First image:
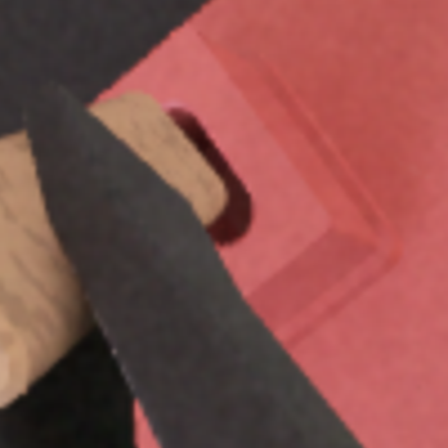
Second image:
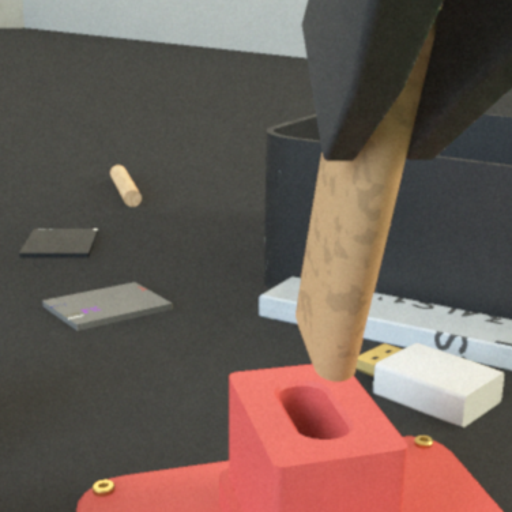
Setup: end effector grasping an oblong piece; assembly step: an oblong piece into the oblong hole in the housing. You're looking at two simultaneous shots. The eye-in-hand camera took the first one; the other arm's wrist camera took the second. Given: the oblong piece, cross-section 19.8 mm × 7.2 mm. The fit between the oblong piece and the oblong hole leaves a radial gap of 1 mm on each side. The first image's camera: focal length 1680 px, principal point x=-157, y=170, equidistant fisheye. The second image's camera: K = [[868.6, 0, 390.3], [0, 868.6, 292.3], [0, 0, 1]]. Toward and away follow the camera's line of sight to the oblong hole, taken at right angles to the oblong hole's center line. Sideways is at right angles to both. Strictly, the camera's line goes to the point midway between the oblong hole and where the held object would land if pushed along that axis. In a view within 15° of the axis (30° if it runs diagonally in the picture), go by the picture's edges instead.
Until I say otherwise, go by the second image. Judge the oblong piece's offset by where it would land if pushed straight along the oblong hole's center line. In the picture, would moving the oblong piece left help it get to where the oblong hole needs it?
Yes

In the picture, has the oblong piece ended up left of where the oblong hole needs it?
No

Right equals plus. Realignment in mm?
-1.5 mm

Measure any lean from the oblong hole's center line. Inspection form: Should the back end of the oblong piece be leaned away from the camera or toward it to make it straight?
The back end should be leaned 20° away from the camera.

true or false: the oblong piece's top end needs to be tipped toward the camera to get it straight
false

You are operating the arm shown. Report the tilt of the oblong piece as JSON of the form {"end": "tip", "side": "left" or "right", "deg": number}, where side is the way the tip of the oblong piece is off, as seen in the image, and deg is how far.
{"end": "tip", "side": "left", "deg": 6}

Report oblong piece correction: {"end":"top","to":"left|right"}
{"end":"top","to":"left"}
